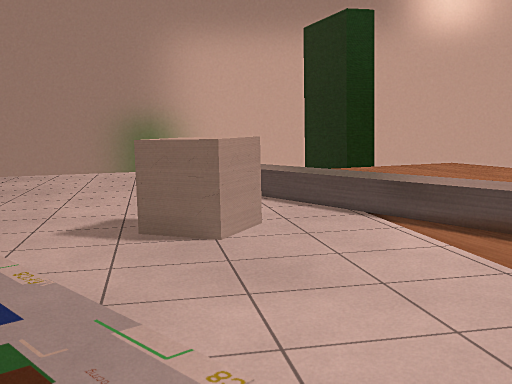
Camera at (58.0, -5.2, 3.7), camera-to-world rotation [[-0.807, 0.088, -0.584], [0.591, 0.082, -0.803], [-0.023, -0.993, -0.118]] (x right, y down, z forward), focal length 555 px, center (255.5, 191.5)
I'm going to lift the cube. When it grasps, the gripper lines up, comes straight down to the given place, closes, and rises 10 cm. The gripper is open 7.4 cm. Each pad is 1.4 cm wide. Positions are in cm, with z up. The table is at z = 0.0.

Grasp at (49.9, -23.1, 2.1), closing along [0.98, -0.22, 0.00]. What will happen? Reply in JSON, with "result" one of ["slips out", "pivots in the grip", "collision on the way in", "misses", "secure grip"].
{"result": "collision on the way in"}
